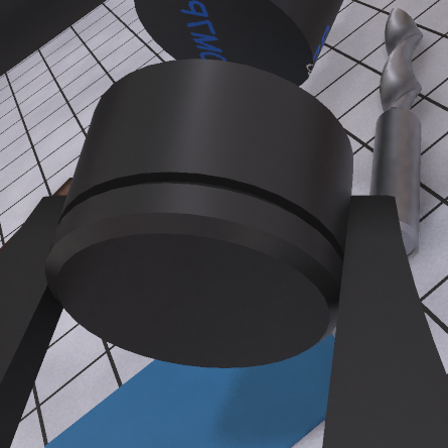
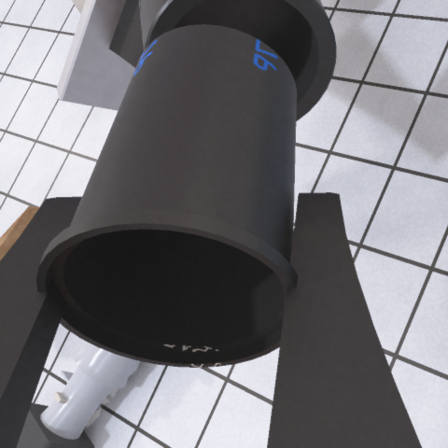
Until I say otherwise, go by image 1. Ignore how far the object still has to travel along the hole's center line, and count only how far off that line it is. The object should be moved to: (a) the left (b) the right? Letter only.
b

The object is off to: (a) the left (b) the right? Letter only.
a

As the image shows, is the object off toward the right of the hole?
No

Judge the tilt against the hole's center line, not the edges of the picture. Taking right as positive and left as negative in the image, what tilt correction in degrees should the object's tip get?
10°

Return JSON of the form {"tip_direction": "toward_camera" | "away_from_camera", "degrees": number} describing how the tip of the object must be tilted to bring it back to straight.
{"tip_direction": "toward_camera", "degrees": 14}

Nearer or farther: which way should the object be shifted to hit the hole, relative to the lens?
Farther

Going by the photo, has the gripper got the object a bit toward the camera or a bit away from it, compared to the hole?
A bit toward the camera, 6 mm.

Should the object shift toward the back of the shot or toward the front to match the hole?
Toward the back
